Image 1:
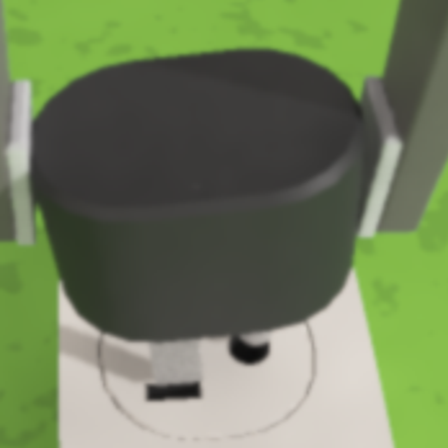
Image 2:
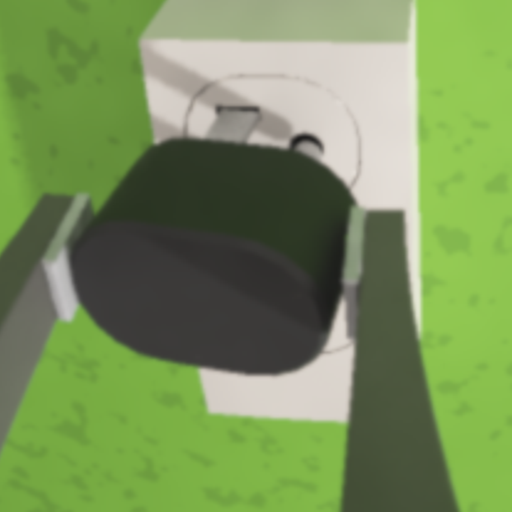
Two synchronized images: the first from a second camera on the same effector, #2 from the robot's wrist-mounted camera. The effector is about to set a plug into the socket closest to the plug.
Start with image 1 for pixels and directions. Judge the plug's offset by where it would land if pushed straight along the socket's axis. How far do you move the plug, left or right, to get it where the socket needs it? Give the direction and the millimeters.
1 mm left

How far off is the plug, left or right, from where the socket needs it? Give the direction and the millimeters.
1 mm right

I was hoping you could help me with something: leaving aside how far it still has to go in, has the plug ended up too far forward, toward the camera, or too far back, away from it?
back

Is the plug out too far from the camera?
Yes

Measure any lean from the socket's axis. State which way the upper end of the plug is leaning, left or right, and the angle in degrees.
Left, 6 degrees
